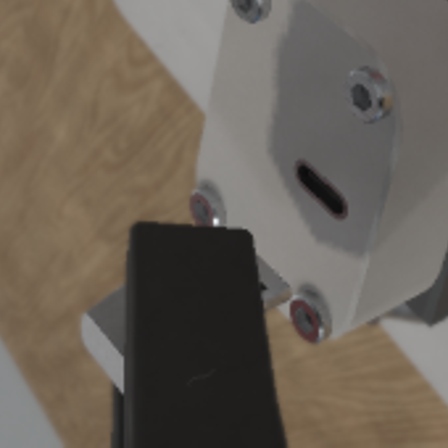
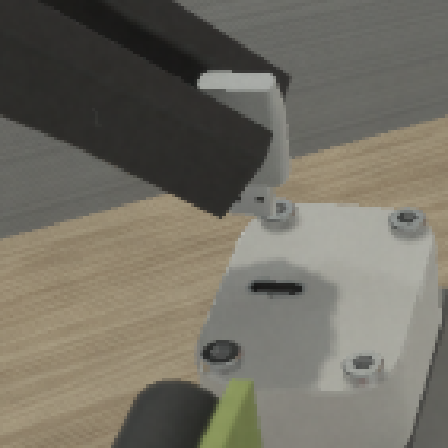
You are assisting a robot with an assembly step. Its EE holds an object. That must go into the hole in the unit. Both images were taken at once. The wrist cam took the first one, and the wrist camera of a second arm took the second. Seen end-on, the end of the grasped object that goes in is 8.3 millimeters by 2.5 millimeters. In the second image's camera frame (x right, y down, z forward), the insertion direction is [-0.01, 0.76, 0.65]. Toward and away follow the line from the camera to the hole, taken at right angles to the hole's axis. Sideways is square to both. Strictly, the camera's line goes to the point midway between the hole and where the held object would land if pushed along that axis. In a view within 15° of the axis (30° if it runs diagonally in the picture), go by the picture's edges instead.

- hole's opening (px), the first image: (320, 189)
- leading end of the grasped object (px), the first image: (271, 274)
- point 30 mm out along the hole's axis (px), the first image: (133, 271)
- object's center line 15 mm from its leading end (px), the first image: (174, 324)
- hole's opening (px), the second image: (276, 288)
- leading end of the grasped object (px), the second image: (252, 212)
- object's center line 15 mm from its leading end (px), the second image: (242, 133)
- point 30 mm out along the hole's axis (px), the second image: (255, 137)
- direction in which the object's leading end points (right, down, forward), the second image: [-0.02, 0.79, 0.61]
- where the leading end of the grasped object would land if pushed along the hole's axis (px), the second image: (259, 263)
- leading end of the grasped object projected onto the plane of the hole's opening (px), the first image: (334, 244)
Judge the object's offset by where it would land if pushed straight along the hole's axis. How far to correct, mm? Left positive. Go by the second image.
-2 mm
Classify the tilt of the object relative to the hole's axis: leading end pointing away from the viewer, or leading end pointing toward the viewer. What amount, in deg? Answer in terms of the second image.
toward, 3°
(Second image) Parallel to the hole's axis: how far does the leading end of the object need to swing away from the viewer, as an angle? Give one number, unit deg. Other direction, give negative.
3
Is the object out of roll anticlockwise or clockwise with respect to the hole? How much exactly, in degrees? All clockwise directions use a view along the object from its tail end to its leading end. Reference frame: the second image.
anticlockwise, 3°
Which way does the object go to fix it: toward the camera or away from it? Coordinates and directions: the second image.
Toward the camera, 7 mm.
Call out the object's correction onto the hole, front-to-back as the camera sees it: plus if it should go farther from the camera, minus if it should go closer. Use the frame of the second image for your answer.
-7 mm
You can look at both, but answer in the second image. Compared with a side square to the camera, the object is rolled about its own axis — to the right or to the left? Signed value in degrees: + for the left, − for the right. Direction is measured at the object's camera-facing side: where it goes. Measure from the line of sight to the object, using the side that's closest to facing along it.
15
